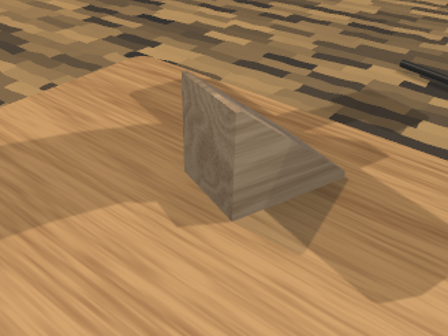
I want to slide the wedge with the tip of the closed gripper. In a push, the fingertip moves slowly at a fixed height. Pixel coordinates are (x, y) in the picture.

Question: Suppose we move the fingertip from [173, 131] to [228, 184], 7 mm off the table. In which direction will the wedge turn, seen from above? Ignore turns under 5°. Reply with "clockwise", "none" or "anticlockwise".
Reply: anticlockwise
